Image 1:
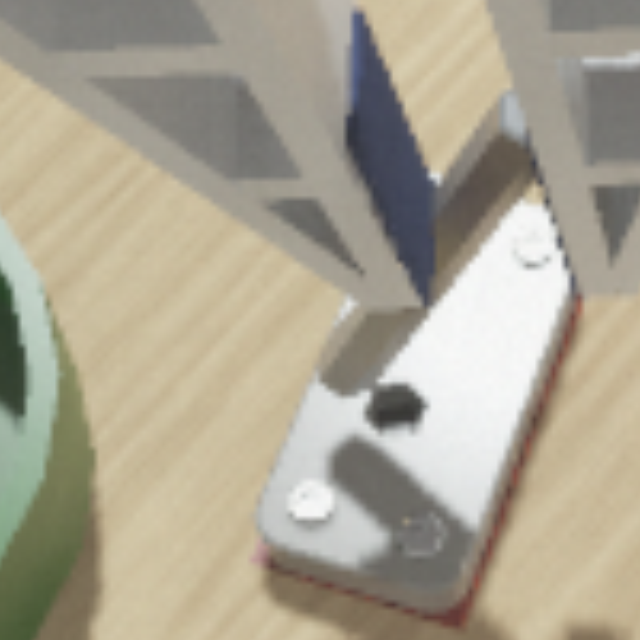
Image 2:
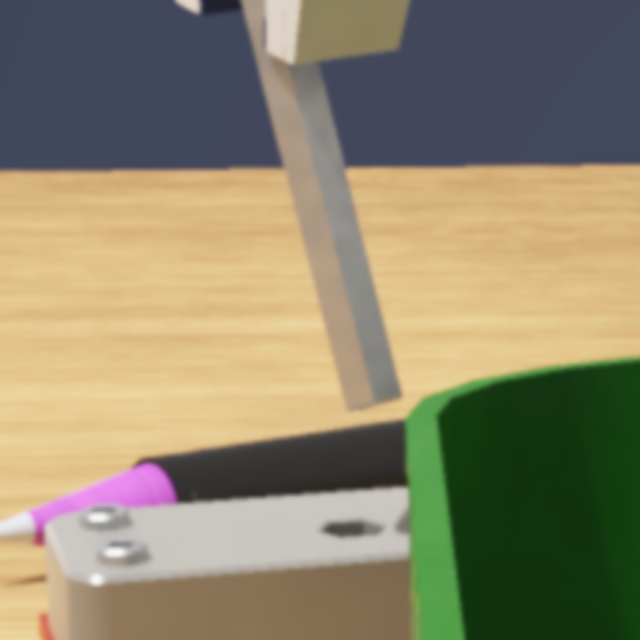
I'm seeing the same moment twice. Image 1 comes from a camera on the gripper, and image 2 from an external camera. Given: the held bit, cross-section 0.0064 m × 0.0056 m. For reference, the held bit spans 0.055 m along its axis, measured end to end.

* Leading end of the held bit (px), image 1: x=344, y=372
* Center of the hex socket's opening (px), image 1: x=395, y=409
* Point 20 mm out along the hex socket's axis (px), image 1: x=382, y=348
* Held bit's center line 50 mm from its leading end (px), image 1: x=512, y=146
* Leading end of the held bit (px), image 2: x=375, y=406
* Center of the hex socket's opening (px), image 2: x=352, y=527
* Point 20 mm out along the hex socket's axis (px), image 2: x=350, y=330
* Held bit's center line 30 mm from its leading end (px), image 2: x=298, y=105
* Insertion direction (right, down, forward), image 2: [-0.03, 0.97, 0.24]
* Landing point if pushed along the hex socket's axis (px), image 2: x=377, y=537
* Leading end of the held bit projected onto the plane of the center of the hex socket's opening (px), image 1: x=355, y=412
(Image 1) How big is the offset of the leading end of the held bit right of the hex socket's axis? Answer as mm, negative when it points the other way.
-4.1
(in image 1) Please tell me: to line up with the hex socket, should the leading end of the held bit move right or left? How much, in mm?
Right, 4.1 mm
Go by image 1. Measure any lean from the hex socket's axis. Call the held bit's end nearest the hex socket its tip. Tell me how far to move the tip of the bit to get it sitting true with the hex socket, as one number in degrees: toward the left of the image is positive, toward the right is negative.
-20°
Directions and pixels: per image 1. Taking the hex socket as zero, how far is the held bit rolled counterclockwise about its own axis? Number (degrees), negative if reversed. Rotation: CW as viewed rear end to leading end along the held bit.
+19
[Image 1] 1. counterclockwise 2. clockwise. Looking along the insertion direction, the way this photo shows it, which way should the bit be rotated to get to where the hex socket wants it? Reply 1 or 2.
2
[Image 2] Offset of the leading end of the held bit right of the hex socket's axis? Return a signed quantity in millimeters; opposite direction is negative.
+2.4
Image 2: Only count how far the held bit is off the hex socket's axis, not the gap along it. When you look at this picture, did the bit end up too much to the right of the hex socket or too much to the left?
right
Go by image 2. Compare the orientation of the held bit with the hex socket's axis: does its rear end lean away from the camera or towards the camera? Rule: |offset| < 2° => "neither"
Away
